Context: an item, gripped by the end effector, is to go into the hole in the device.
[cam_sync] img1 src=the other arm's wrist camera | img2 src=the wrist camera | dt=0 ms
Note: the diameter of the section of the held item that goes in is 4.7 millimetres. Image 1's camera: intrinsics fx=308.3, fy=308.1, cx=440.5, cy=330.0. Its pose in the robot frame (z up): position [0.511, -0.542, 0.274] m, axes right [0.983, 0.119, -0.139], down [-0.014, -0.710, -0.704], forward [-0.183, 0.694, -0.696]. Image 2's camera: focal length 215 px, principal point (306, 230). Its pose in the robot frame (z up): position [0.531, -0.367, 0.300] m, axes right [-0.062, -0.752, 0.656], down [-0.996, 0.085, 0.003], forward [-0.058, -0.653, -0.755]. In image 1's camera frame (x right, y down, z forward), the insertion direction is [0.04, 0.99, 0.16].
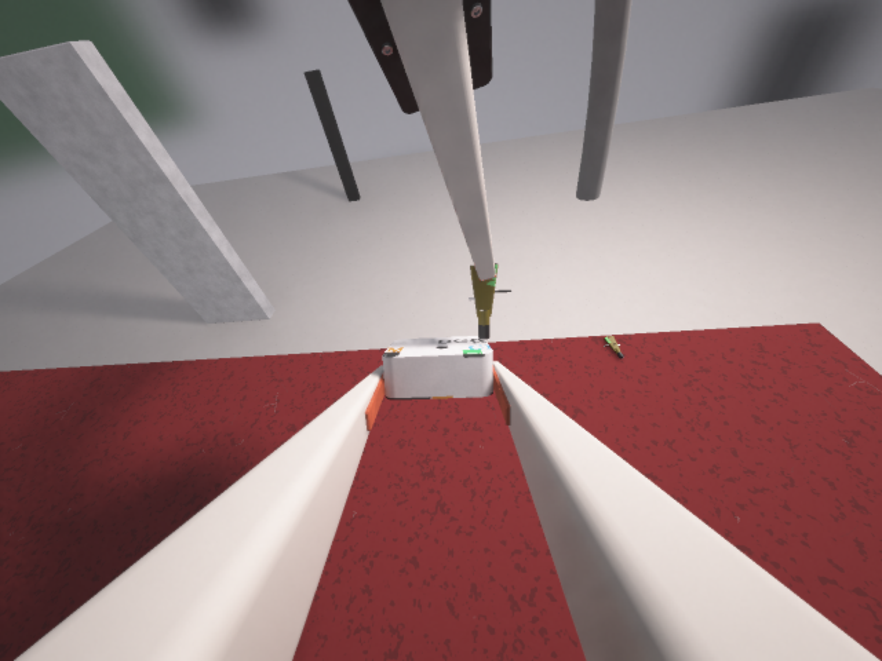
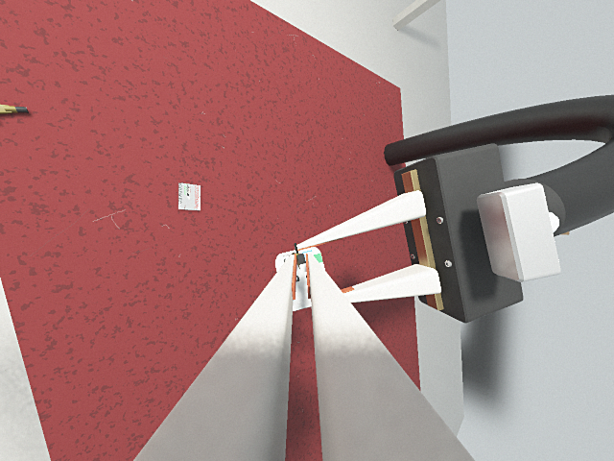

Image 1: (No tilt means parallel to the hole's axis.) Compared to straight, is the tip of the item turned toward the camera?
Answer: No

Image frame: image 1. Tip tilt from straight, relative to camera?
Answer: 7.6° away from the camera.

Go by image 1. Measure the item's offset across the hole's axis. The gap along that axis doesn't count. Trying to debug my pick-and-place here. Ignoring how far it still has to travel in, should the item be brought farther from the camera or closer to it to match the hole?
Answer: Closer

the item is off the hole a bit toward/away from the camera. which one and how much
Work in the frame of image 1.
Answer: away, 8.2 mm

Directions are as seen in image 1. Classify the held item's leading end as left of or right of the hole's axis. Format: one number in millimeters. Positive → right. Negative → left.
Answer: 16.7

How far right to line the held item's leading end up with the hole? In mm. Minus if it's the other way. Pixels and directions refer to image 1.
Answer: -16.7
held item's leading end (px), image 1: (484, 337)
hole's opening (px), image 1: (442, 347)
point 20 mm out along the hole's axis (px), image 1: (439, 295)
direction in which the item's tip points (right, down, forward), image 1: [0.04, 0.96, 0.29]
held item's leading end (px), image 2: (294, 255)
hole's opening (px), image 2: (309, 276)
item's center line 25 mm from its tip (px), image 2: (301, 261)
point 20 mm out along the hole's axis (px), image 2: (313, 284)
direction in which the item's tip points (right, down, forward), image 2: [-0.22, -0.02, 0.98]
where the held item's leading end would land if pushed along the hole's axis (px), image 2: (293, 255)
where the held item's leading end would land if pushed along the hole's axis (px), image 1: (484, 341)

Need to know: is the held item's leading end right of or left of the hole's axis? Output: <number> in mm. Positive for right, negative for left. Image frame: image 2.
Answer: -11.0
